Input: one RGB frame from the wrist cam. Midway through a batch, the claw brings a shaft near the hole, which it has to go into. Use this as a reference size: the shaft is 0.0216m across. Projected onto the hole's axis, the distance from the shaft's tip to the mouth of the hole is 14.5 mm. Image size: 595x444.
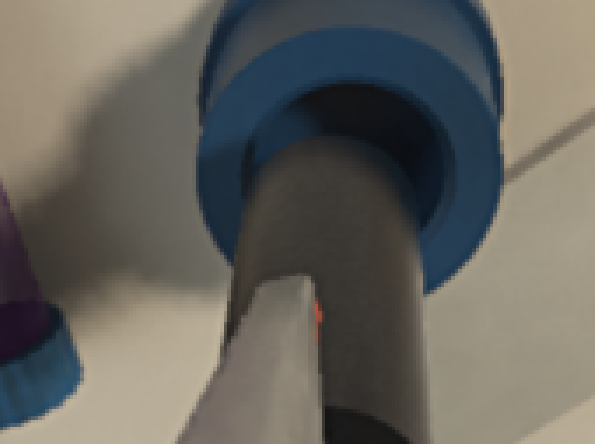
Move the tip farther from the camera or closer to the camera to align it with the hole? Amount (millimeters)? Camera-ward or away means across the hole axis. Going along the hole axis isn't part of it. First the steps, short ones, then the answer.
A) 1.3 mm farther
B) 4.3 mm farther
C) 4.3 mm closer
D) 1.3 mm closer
Tip at (329, 219), hole at (348, 181)
Gap along the axis ≈ 14.5 mm
Pushed straight in, it lands at (331, 172)
Its miss has a component of 9.1 px closer to the camera
Scale that way ≈ 7.23 px/mm
Offset = 9.1 / 7.23 = 1.3 mm
Final answer: A

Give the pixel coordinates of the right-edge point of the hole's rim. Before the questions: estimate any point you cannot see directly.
(445, 182)

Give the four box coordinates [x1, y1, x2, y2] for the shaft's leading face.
[242, 135, 418, 297]

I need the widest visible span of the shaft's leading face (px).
176 px

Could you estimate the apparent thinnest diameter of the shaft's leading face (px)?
162 px

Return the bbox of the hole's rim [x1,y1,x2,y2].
[251, 86, 445, 268]

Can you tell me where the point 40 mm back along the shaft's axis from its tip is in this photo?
(322, 388)

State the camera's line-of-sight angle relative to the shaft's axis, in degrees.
25°

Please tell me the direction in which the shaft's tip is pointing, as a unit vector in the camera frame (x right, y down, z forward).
[0.08, -0.60, 0.80]

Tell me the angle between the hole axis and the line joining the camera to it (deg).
23°

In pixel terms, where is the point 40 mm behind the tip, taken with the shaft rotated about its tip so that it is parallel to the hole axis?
(322, 388)
